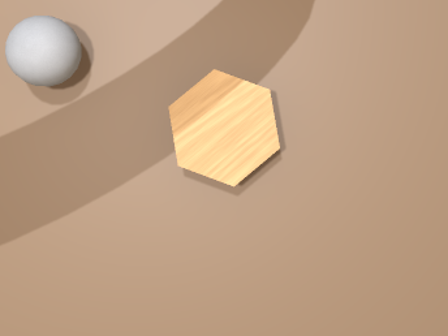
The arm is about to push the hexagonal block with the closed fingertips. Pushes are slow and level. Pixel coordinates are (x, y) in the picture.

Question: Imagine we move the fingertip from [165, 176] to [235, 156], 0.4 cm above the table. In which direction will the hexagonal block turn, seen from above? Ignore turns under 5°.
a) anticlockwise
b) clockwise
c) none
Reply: a
